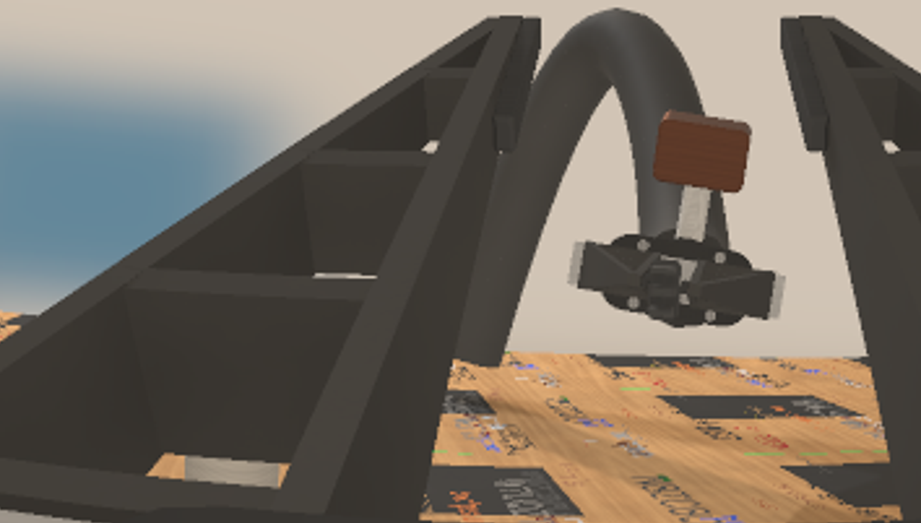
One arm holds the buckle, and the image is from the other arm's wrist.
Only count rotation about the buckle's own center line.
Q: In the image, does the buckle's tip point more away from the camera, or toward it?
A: toward
